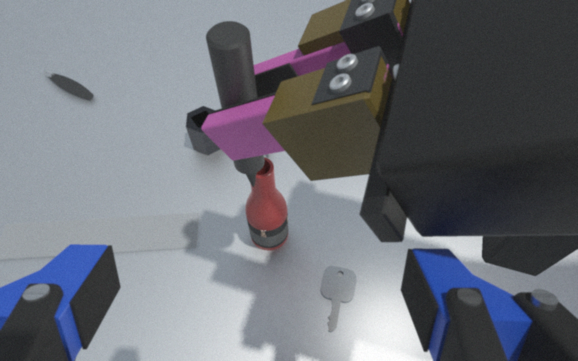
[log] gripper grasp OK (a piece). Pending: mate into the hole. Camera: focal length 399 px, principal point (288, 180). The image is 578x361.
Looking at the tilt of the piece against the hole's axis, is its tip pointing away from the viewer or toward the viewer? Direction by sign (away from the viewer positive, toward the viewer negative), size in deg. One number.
0.1

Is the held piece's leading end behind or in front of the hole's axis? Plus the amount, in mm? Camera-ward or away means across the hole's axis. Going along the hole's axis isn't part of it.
in front, 11.3 mm
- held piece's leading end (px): (253, 185)
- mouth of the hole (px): (260, 167)
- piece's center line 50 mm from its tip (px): (241, 118)
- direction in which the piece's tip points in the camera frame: [0.02, 0.55, 0.84]
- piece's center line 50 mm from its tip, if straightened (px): (241, 118)
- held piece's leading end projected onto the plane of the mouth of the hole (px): (253, 186)
